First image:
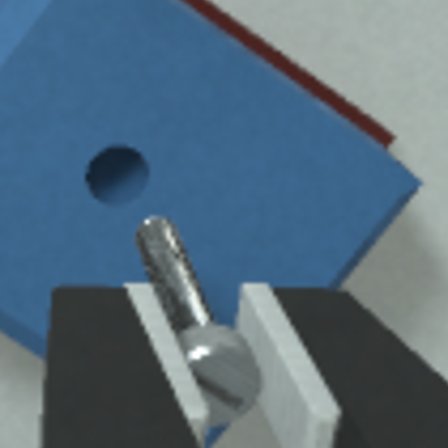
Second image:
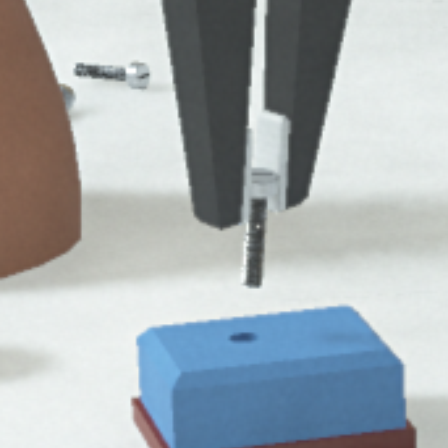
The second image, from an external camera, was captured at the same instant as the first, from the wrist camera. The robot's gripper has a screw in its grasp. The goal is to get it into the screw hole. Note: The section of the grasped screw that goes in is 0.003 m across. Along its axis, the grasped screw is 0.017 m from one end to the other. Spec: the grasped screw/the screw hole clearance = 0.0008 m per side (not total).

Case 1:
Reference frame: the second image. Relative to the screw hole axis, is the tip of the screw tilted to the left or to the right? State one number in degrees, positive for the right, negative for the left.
-6

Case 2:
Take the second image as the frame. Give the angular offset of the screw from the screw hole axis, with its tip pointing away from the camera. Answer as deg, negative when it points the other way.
8

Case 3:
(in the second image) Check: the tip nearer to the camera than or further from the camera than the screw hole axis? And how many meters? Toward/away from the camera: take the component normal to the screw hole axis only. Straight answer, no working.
nearer, 0.0003 m

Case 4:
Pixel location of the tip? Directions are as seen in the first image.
(156, 234)

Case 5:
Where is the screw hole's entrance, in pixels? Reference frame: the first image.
(117, 175)

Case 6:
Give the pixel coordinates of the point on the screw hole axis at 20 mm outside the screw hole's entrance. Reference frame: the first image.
(193, 288)

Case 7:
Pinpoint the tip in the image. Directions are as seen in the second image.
(252, 284)

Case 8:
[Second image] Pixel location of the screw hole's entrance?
(244, 337)

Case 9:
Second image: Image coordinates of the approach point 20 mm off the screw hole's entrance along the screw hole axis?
(237, 203)

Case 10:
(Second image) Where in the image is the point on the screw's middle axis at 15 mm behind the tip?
(258, 187)

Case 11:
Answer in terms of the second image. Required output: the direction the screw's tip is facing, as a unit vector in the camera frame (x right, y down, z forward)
[-0.08, 0.91, 0.40]

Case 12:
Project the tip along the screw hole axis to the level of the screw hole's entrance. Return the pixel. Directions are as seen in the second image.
(254, 337)

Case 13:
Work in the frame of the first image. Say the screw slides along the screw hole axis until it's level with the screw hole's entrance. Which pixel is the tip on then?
(128, 193)

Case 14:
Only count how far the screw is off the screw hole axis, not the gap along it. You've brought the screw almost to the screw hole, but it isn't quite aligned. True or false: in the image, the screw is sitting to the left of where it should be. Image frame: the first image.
False
